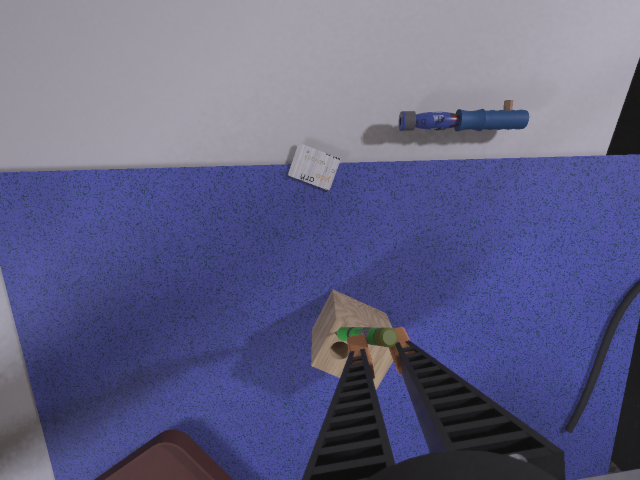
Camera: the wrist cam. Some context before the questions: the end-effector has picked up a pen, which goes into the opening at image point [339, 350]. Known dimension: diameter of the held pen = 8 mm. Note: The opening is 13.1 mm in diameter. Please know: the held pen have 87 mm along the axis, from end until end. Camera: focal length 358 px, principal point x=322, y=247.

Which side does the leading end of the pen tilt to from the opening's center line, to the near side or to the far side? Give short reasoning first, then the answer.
Leading end at x=335, y=333
50 mm back along its center line: x=360, y=335
If it were straight, that would be at x=339, y=379
The difference has a component of 35.6 px to the near side
At about 1.75 px/mm, that's 35.6 / 1.75 = 20.3 mm
Its back end leans asin(20.3 / 50) = 24° that way, so its leading end points to the far side
=> Far side

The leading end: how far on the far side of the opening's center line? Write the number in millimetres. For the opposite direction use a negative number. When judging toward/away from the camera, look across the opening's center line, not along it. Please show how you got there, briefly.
Leading end at x=335, y=333, opening at x=339, y=350
Gap along the axis ≈ 0.3 mm
Pushed straight in, it lands at x=335, y=332
Its miss has a component of 18.1 px to the near side
Scale that way ≈ 1.39 px/mm
Offset = 18.1 / 1.39 = 13.0 mm
=> -13.0

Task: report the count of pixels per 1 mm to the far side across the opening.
1.4

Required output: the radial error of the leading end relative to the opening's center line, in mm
13.2
